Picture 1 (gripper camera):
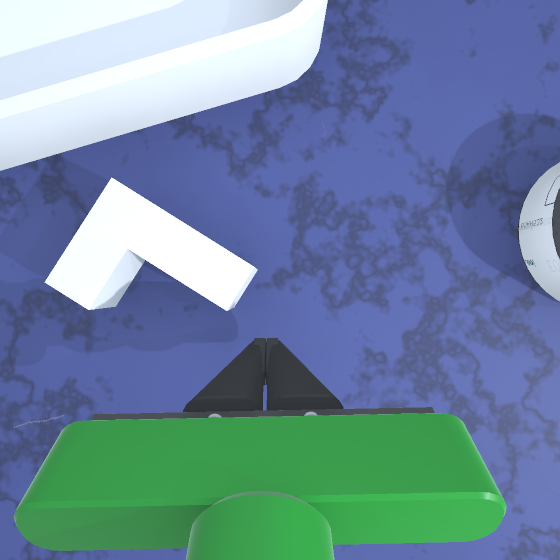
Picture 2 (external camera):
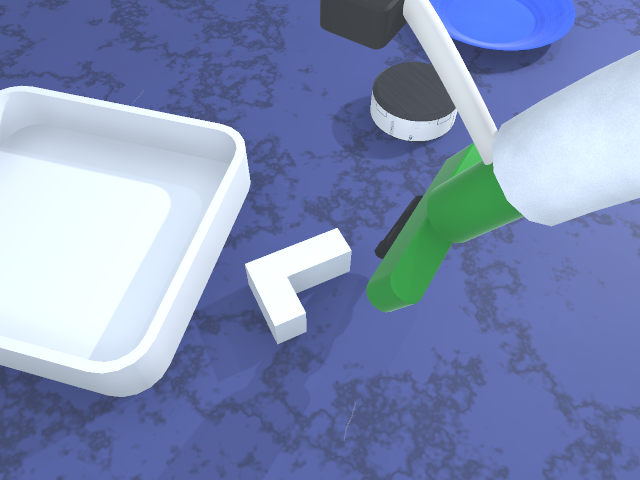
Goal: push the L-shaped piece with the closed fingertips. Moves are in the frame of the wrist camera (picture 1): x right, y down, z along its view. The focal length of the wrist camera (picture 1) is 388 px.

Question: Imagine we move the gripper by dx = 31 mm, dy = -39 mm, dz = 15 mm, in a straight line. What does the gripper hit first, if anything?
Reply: Nothing
